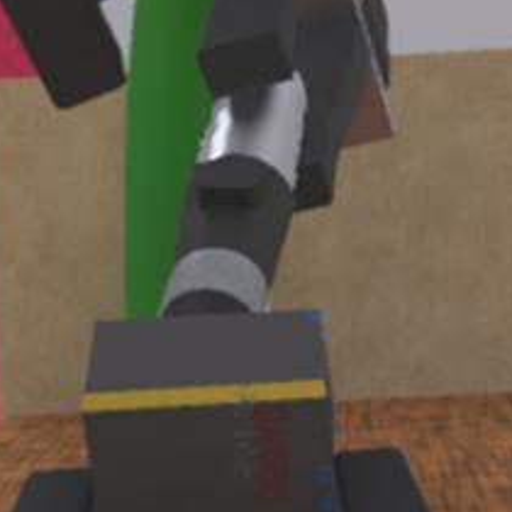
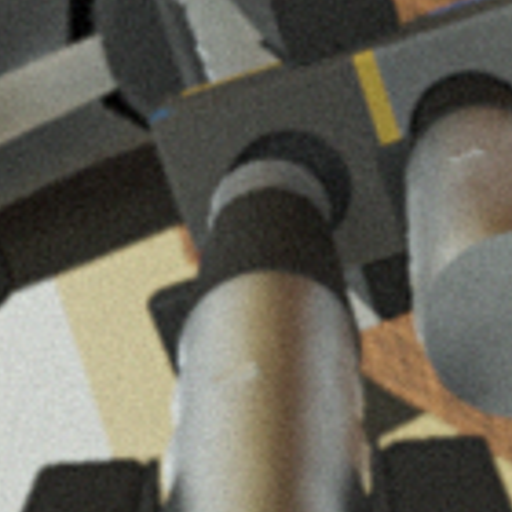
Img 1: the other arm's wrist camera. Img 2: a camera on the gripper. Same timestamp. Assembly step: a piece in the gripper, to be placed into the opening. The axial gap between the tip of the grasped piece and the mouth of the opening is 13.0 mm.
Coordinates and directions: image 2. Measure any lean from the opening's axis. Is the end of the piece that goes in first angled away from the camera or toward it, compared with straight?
toward
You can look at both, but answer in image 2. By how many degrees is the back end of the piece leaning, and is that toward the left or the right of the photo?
5.6°, toward the right.
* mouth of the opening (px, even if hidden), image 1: (220, 400)
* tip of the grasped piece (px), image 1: (209, 329)
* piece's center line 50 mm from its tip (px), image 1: (249, 158)
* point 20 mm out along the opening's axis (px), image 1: (219, 304)
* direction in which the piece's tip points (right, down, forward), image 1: [-0.07, 0.46, -0.89]
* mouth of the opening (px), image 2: (288, 191)
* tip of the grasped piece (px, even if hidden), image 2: (270, 212)
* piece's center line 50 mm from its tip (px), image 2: (268, 440)
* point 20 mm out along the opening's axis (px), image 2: (278, 237)
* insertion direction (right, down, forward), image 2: [-0.04, -0.12, 0.99]
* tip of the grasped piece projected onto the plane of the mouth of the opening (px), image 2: (277, 184)
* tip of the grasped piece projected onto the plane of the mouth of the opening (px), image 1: (209, 394)
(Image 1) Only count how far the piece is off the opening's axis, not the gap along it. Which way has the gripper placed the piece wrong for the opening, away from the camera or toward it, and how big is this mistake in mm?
Toward the camera, 1 mm.
